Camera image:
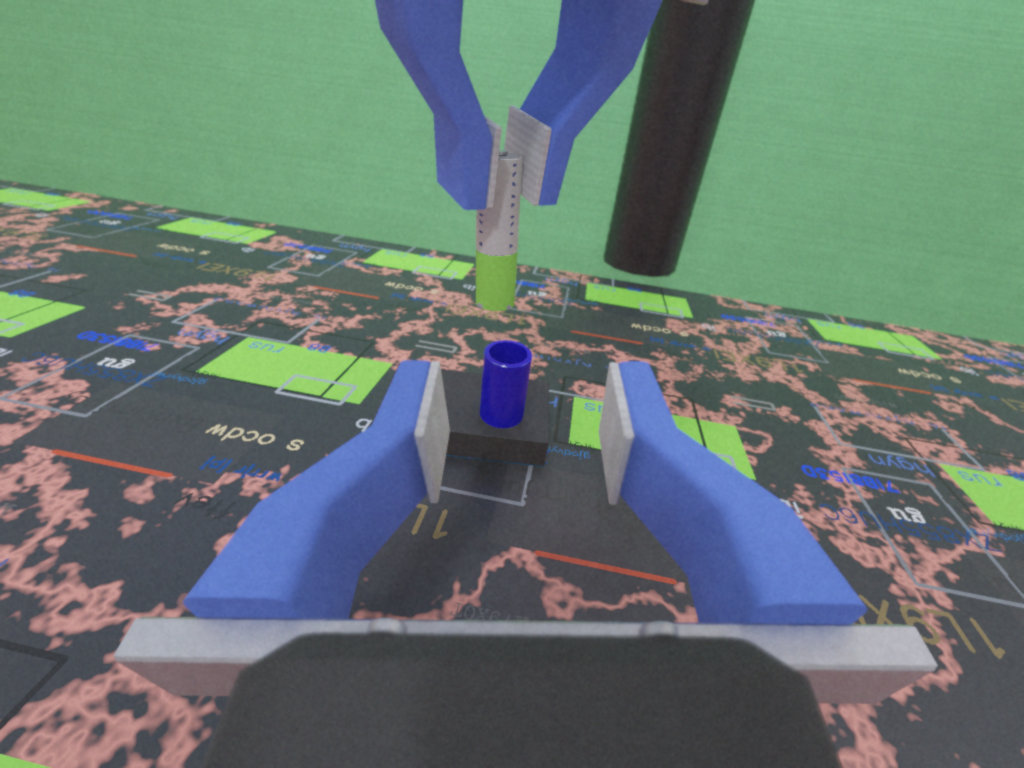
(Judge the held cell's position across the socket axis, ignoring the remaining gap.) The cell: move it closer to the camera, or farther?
Closer
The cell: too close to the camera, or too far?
Too far
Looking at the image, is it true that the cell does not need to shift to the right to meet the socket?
No
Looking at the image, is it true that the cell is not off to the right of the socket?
Yes
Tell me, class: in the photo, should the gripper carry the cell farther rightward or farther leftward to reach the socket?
It should carry it farther rightward.
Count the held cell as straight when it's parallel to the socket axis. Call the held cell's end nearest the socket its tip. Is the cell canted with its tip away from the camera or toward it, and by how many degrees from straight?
Tip toward the camera, 4°
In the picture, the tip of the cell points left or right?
right
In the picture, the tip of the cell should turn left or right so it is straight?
left
